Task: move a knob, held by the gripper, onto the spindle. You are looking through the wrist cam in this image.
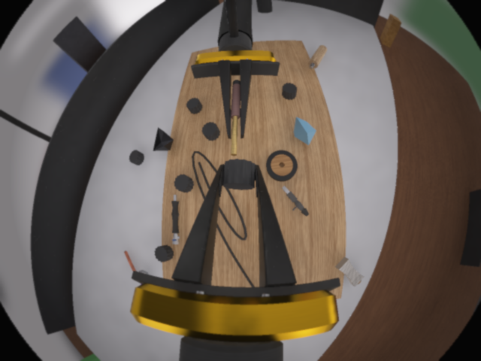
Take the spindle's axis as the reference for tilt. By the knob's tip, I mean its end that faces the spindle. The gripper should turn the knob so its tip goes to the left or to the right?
So the tip goes to the left.
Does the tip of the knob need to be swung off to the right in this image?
No.
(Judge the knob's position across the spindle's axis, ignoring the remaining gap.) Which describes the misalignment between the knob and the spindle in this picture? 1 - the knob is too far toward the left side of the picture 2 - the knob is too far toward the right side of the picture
2
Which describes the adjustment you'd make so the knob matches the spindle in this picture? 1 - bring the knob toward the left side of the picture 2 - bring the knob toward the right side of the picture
1
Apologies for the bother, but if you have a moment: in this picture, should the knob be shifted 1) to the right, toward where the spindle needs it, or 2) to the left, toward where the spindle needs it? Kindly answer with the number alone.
2
